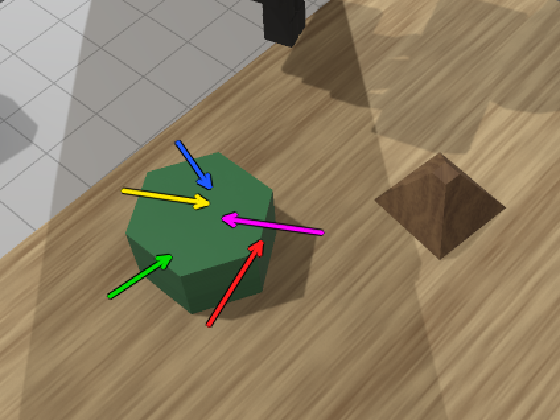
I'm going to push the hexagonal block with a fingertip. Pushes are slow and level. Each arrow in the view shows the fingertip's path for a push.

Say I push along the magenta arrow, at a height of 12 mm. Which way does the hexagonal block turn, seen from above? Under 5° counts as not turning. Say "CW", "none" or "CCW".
CCW
